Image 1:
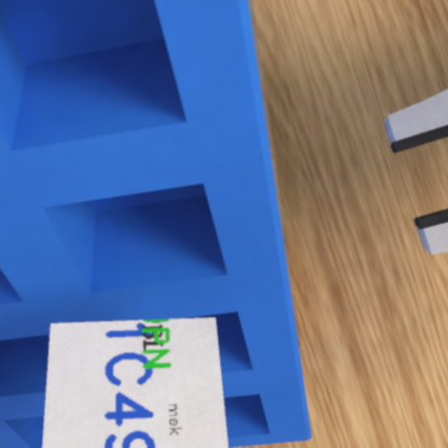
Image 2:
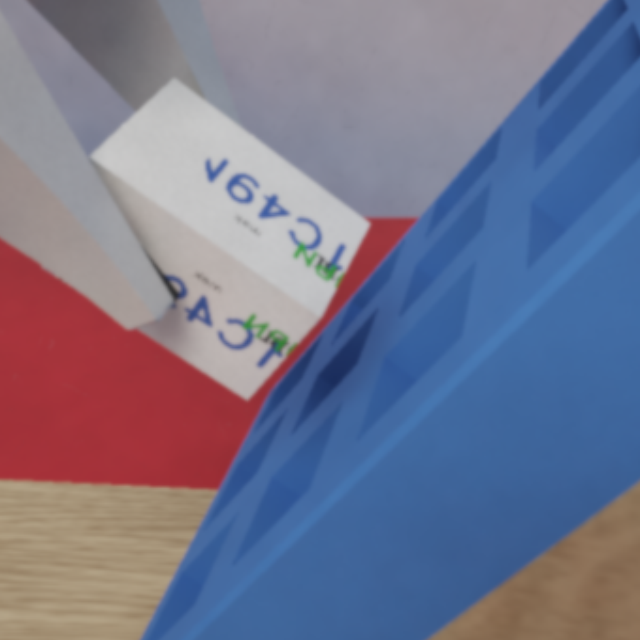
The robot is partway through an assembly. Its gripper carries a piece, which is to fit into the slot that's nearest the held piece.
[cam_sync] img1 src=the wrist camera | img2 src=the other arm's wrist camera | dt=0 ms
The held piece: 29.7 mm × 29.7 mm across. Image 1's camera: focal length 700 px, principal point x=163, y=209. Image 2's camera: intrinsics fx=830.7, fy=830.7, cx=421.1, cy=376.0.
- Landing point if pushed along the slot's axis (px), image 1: x=137, y=272
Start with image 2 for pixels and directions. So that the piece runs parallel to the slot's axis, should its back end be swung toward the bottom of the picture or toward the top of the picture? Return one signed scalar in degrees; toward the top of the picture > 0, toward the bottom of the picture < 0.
1.6
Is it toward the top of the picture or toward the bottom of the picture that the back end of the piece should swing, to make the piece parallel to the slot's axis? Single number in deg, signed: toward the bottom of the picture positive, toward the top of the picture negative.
-1.6
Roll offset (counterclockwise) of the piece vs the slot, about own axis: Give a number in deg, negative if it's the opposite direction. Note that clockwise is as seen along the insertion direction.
-12.2
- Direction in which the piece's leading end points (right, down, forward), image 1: [-0.04, -0.78, 0.62]
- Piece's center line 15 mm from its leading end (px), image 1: x=137, y=432
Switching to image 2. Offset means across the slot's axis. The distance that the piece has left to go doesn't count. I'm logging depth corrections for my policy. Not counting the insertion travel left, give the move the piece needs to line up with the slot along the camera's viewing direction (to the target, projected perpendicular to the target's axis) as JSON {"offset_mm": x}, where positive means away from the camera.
{"offset_mm": -8.1}
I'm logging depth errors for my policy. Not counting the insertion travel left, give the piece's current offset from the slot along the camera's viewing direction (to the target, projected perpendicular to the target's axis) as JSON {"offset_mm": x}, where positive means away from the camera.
{"offset_mm": 8.1}
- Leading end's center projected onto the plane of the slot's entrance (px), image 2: x=389, y=371
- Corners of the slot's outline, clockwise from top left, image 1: x=43, y=207, x=203, y=183, x=227, y=274, x=90, y=292
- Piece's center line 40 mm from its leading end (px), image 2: x=128, y=186
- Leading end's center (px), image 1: x=136, y=357
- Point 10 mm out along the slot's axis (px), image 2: x=377, y=316
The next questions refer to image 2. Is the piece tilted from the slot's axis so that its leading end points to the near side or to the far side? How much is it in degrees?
Far side, 0.8°
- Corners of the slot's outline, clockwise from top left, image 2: x=477, y=258, x=462, y=336, x=356, y=442, x=384, y=356
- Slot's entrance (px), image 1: x=141, y=243
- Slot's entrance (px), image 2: x=418, y=347
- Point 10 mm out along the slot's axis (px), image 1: x=141, y=284
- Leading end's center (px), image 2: x=309, y=311
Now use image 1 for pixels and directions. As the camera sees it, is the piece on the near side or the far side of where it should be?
the far side
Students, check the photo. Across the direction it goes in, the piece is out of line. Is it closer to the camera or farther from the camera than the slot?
Farther
